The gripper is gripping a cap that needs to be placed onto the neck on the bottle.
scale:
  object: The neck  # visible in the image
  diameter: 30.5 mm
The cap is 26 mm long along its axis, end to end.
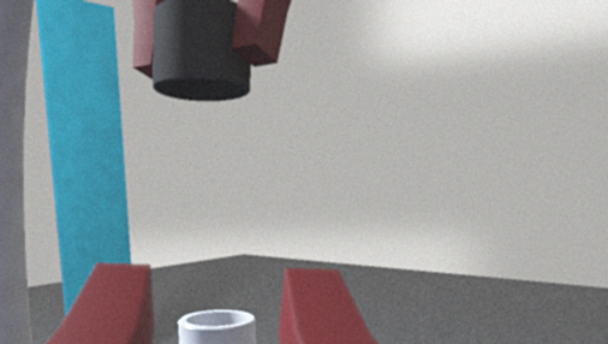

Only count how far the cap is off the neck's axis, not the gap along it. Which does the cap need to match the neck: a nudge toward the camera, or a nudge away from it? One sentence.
It needs a nudge toward the camera.
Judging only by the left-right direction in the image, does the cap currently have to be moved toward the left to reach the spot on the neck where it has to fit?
No
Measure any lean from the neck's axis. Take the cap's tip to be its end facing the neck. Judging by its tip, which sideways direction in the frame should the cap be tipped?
Right
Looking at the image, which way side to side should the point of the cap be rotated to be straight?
Right
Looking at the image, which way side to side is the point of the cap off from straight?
Left
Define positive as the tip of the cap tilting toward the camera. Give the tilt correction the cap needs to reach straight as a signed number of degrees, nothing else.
-5
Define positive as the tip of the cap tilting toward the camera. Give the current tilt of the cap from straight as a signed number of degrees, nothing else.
5
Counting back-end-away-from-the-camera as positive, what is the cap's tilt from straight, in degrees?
5 degrees
